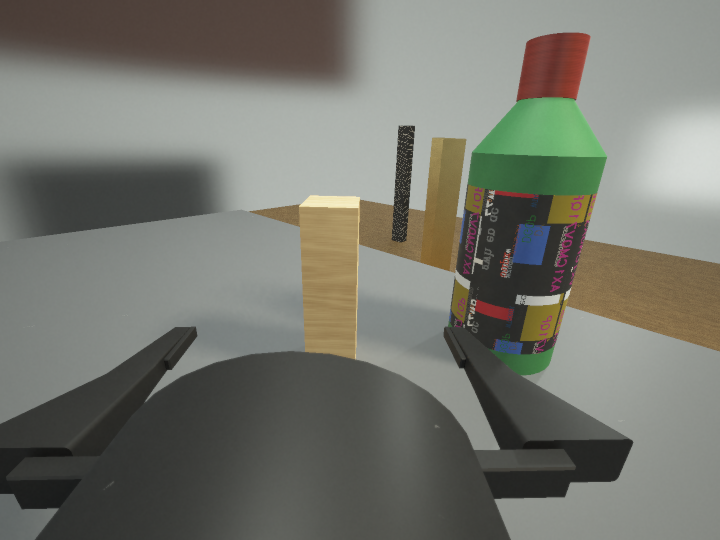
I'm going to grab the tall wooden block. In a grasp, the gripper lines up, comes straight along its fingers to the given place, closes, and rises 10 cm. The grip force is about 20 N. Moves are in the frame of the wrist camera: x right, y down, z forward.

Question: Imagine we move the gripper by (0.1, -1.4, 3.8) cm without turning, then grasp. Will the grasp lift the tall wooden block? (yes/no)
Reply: yes

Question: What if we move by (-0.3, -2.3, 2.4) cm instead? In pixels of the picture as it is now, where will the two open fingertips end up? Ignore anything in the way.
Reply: (215, 276) and (427, 277)

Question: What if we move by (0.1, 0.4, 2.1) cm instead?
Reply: (220, 330) and (435, 330)

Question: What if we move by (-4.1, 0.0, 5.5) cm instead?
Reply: (173, 314) and (354, 314)

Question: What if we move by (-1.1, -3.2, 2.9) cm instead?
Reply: (203, 258) and (409, 260)

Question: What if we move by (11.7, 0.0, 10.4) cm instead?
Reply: (422, 305) and (563, 305)

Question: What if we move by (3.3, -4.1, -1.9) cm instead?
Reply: (259, 231) and (540, 234)

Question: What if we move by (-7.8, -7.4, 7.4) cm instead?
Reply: (133, 197) and (299, 200)

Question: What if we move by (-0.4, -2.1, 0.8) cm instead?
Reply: (197, 281) and (431, 282)
